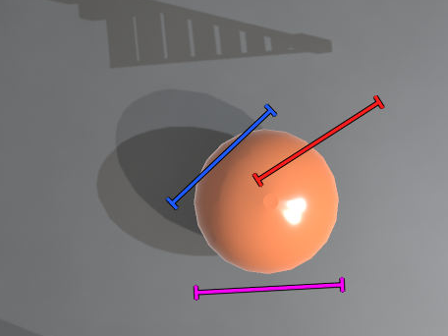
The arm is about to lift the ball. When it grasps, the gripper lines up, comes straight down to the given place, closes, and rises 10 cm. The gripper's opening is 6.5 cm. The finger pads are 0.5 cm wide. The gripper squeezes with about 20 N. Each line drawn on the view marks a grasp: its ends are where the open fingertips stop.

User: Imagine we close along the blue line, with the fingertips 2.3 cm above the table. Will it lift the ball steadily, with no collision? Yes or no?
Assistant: No
